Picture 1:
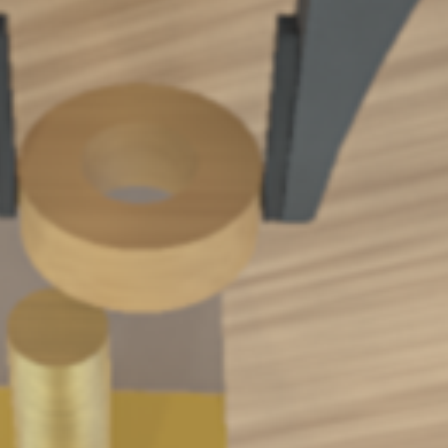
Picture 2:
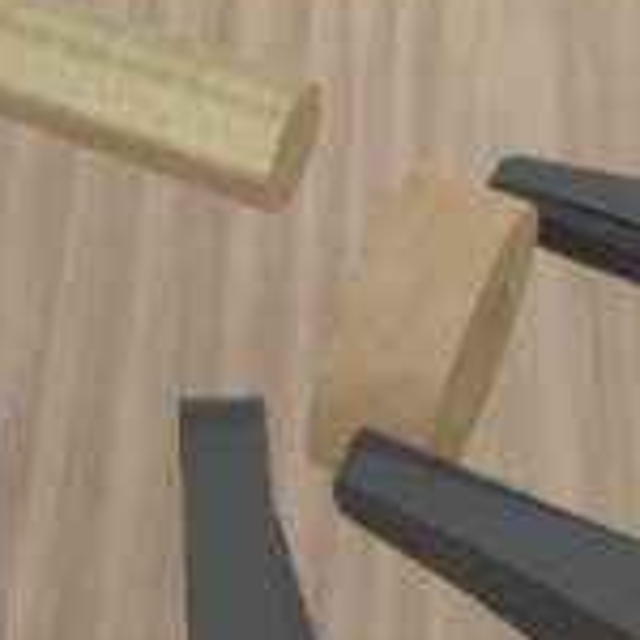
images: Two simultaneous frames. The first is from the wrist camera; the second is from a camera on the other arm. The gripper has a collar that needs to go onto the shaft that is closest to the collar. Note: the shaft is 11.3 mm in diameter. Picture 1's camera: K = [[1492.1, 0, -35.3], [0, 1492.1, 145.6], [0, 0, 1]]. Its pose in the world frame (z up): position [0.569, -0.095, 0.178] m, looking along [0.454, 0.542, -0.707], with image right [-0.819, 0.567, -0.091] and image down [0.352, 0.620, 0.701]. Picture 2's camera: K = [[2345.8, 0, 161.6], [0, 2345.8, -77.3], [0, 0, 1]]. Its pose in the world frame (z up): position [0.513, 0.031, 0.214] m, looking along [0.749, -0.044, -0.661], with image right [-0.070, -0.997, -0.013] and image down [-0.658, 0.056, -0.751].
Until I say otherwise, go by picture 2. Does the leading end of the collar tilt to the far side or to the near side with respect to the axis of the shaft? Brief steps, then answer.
If it were straight, the collar would be seen about 78° from end-on
It's seen about 79° from end-on
Its tail end leans 79 - 78 = 1° to the far side, so its leading end points to the near side
Final answer: near side
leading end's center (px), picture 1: (138, 225)
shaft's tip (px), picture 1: (57, 326)
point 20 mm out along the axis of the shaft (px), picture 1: (51, 201)
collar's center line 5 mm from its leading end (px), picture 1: (138, 191)
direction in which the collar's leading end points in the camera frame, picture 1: [0.07, 0.74, 0.67]
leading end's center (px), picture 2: (368, 314)
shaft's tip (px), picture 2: (294, 149)
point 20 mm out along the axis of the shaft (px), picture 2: (527, 230)
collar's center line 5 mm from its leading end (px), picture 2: (427, 337)
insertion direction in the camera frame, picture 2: [-0.89, -0.29, 0.34]
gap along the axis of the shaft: 10.4 mm
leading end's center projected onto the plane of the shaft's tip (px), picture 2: (248, 269)
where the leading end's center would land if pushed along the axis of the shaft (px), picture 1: (137, 288)
